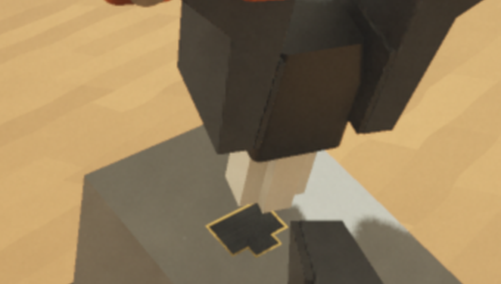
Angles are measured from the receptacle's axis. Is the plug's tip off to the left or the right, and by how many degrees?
The right, 3°
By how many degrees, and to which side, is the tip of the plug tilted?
3° to the right
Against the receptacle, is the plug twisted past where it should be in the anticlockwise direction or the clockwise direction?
clockwise
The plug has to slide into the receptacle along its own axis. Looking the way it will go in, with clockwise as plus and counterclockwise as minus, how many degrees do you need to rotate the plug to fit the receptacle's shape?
-19°
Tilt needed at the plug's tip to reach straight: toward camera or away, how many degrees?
Toward, 3°
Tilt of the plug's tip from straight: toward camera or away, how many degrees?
Away, 3°
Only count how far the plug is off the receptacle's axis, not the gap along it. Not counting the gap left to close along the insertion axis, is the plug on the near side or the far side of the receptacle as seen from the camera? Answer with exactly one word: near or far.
far
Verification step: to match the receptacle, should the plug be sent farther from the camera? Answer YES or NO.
NO
